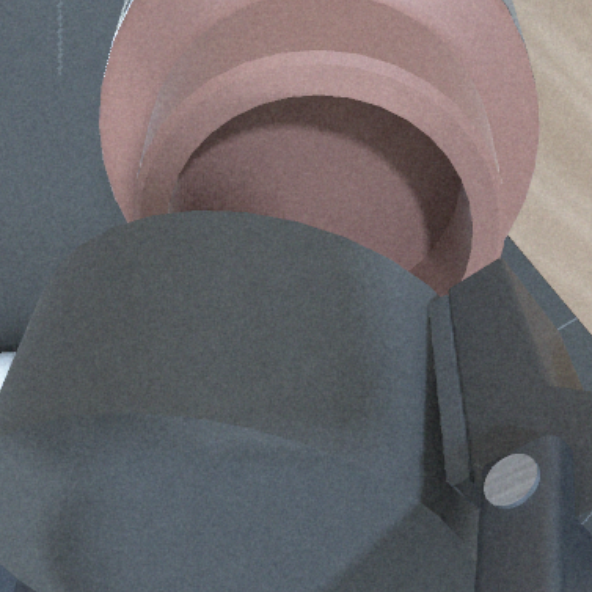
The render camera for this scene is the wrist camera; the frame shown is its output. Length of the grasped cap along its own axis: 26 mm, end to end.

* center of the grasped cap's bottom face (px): [266, 397]
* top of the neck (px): [320, 248]
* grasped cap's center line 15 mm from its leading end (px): [243, 495]
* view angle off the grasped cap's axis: 53°
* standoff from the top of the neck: 24.7 mm
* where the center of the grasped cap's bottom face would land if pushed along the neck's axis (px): [273, 275]

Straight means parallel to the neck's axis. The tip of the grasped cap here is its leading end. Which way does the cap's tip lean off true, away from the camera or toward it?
Toward

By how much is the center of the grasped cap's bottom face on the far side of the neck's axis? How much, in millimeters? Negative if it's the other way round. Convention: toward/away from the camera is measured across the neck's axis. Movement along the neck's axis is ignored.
+5.0

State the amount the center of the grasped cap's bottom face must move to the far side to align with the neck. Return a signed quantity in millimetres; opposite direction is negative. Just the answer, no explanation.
-5.0

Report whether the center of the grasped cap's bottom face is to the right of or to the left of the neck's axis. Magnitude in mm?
left, 6.5 mm

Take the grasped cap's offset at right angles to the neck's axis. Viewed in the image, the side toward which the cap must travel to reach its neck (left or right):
Right

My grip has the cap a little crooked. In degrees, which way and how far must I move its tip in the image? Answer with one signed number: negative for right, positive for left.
9°

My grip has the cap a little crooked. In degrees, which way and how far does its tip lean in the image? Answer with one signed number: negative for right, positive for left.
-9°
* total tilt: 11°
